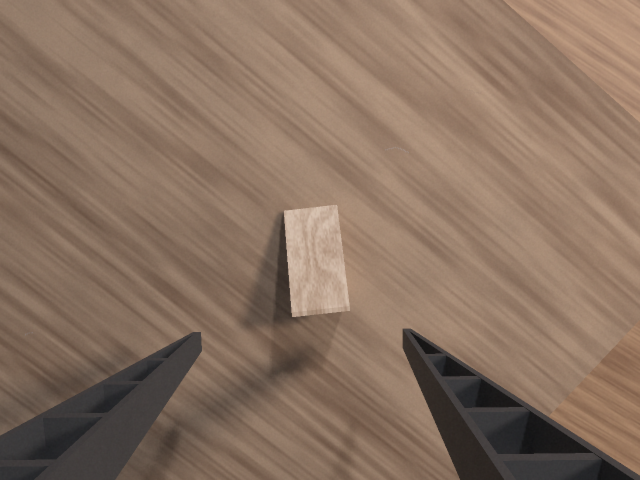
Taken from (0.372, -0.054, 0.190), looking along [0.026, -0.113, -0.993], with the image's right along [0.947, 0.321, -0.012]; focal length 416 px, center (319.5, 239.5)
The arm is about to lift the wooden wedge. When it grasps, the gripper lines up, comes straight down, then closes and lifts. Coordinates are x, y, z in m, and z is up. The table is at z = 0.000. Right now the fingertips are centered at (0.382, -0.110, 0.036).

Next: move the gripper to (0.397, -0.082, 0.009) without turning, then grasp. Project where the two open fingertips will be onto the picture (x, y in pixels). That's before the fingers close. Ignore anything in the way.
(270, 270) and (445, 267)

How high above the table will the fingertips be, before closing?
0.009 m

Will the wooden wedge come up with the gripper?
Yes.
